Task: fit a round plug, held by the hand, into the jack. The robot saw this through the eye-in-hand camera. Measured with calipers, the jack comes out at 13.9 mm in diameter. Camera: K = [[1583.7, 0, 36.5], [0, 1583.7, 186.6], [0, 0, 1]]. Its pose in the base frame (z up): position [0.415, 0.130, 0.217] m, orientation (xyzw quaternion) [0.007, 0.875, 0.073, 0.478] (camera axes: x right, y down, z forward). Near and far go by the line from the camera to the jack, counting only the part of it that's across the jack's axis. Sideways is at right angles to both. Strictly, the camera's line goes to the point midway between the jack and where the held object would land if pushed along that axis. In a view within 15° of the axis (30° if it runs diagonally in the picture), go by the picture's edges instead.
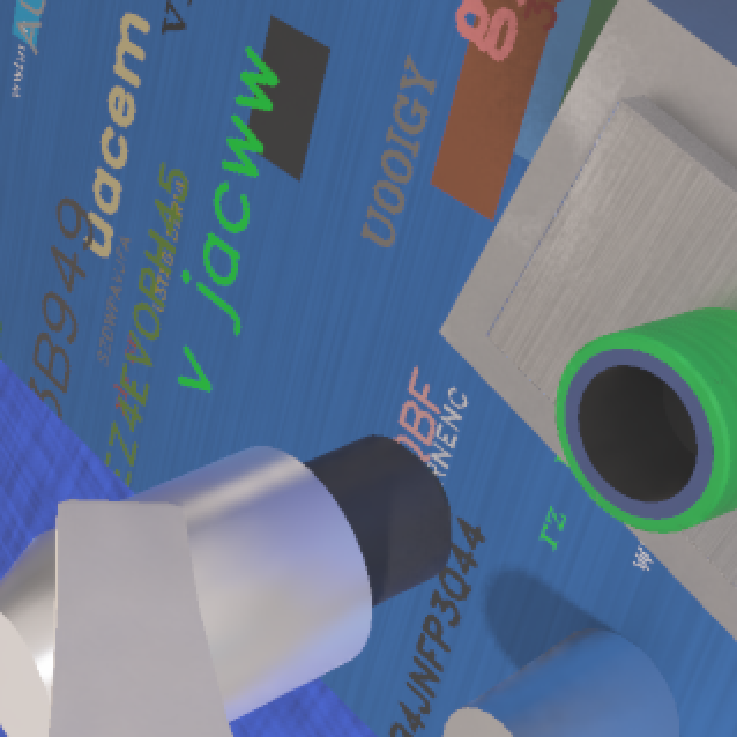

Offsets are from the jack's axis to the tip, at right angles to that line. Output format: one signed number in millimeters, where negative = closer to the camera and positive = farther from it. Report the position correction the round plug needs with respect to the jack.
-1
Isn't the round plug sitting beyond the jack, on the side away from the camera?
Yes
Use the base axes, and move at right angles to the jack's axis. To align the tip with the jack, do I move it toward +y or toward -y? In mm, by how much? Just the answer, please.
0 mm
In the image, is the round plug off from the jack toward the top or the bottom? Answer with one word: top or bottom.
top
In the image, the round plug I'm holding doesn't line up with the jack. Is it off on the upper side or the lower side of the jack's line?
upper
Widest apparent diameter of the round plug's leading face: 108 px
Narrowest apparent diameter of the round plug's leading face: 62 px
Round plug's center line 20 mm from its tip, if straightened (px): [244, 556]
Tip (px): [413, 499]
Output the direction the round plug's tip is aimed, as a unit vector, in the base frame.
[-0.06, -0.12, -0.99]
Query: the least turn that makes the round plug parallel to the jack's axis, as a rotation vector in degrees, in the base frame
[7, -3, 0]
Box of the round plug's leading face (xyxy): [377, 449, 451, 549]
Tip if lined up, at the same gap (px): [423, 506]
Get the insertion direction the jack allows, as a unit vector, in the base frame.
[0.00, 0.00, -1.00]
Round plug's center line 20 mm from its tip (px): [239, 579]
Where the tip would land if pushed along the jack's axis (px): [625, 427]
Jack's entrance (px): [635, 433]
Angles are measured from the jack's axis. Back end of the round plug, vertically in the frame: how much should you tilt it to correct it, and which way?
4.8°, up
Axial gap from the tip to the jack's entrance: 30 mm
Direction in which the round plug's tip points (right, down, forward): [0.85, -0.25, 0.46]
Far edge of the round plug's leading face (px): [384, 508]
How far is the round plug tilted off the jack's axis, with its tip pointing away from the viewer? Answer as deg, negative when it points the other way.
-6.1
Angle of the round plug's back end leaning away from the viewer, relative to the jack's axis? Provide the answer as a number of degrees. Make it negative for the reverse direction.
6.1
